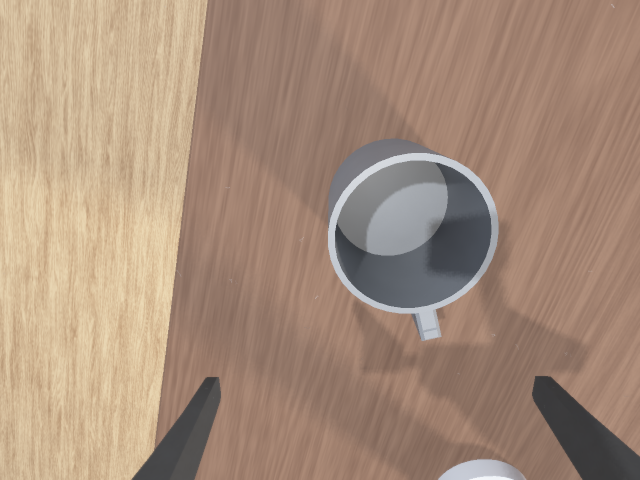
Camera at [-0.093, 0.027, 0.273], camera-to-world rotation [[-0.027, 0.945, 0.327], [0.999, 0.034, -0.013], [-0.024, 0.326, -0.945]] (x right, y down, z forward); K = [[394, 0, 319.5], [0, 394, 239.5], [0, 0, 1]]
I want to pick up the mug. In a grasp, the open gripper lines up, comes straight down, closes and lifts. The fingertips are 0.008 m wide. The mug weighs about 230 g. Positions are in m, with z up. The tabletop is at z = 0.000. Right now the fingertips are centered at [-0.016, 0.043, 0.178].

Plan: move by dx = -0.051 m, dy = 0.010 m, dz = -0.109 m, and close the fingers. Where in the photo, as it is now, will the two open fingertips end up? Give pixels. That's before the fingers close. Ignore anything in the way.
[289, 160] and [468, 157]

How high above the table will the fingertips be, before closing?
0.069 m

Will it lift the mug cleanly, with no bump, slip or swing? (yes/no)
no
